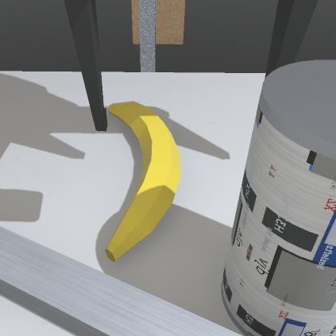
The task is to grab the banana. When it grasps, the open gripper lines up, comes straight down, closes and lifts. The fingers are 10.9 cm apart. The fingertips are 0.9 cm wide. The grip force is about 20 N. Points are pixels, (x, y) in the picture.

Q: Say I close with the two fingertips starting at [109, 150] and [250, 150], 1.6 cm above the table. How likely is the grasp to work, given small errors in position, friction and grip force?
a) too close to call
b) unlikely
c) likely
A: a
